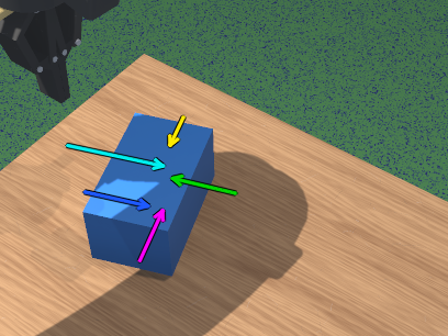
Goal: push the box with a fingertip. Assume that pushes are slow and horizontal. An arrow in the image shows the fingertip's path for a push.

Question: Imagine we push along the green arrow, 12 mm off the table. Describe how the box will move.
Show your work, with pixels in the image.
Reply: The push goes from [235, 193] to [172, 178].
In the image, it goes mostly left.
The center of mass is at [153, 192]. Projected to the push's height, it's at [154, 205].
The push's line passes above the center of mass.
Pushing left, above the center of mass, turns it counterclockwise.
Answer: It slides, and turns counterclockwise by about 35° (seen from above).
